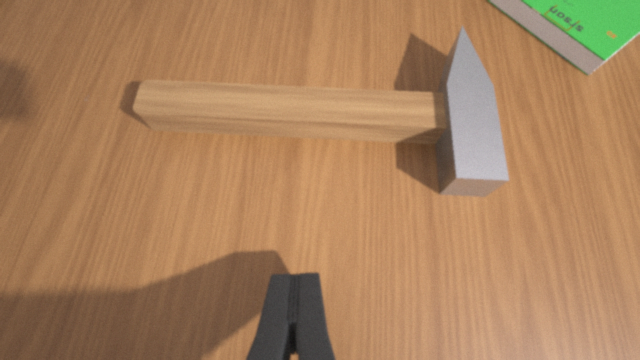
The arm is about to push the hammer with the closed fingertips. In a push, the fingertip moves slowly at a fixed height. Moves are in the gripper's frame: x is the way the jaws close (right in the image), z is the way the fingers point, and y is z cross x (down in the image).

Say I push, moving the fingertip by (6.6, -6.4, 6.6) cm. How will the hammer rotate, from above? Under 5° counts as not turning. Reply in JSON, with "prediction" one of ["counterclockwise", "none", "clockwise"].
{"prediction": "clockwise"}

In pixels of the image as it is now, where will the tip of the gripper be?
(420, 94)

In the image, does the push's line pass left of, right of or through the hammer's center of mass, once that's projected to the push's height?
Left of it
